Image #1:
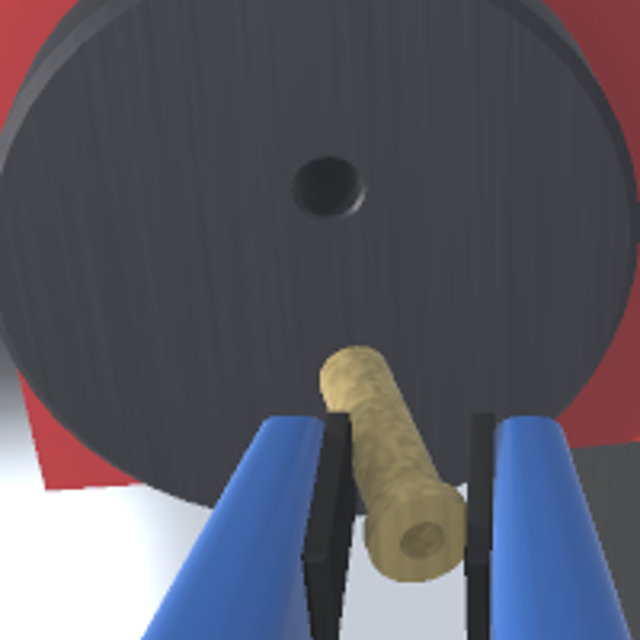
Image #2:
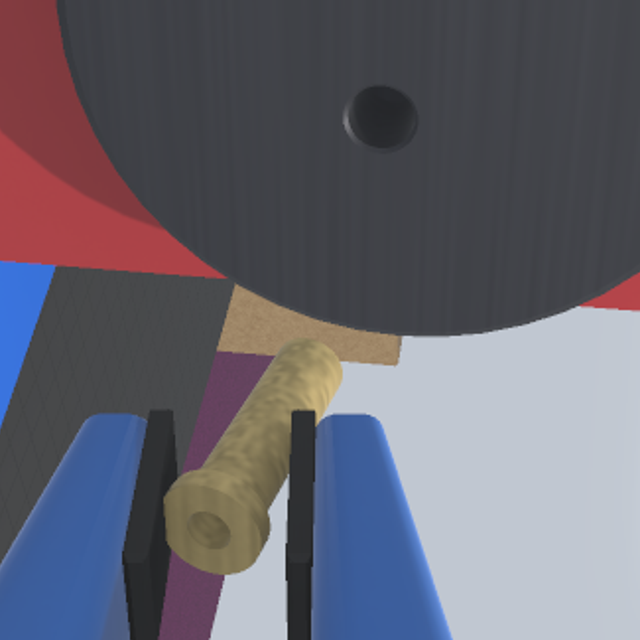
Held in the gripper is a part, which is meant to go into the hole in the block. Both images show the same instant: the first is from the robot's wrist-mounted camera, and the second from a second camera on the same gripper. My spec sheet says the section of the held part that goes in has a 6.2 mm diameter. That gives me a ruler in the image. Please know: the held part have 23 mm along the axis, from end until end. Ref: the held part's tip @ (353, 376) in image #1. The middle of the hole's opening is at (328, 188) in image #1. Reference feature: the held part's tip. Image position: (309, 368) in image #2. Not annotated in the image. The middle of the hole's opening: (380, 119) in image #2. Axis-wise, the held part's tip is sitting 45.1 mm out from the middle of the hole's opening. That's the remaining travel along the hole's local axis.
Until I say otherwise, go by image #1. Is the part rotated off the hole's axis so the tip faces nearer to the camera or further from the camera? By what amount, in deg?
0°
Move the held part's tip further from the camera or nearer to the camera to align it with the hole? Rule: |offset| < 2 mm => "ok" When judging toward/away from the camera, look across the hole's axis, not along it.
Further
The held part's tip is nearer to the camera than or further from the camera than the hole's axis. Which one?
Nearer
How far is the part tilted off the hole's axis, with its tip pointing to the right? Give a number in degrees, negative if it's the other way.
-10
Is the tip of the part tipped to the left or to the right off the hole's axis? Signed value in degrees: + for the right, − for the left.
-10
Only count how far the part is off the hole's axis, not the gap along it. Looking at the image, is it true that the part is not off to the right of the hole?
No
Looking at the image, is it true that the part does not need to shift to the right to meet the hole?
Yes
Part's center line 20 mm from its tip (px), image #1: (413, 517)
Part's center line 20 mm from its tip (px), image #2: (223, 507)
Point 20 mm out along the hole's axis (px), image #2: (356, 198)
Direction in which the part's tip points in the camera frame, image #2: [0.31, -0.49, 0.81]
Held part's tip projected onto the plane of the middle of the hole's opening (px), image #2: (374, 151)
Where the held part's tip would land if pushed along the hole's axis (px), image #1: (332, 156)
